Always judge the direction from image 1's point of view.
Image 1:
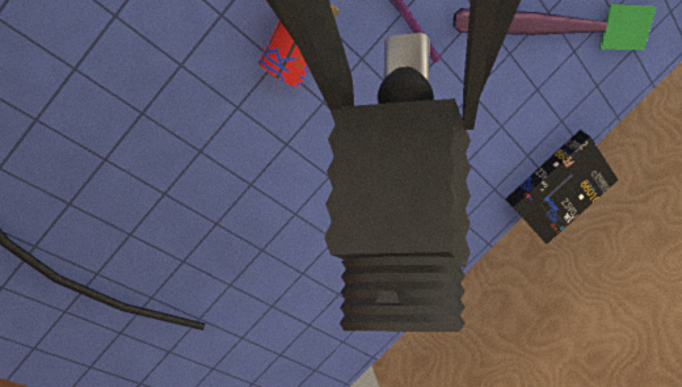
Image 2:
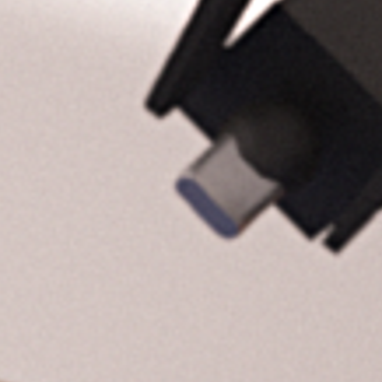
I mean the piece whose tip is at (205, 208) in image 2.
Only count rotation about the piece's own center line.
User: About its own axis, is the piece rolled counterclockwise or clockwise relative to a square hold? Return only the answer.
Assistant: Counterclockwise
